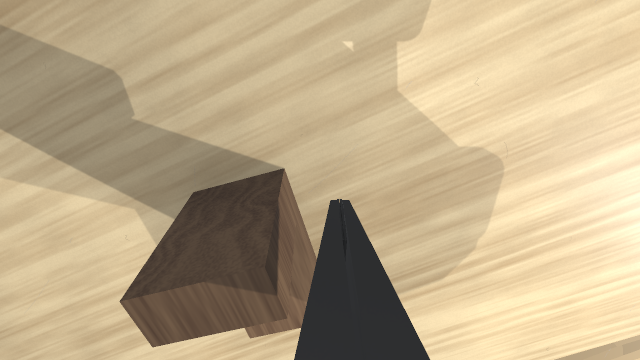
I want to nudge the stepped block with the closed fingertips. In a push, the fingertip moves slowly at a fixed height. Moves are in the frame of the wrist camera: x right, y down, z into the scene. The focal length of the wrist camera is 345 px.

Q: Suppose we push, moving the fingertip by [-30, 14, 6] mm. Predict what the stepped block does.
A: It slides, and turns counterclockwise by about 10° (seen from above).

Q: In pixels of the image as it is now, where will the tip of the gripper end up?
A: [260, 250]

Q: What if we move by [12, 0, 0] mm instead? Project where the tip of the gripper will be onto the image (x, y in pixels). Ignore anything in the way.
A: [369, 217]

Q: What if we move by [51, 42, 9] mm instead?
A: [464, 320]

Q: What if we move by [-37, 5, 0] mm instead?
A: [240, 231]

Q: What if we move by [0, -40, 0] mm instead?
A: [337, 111]
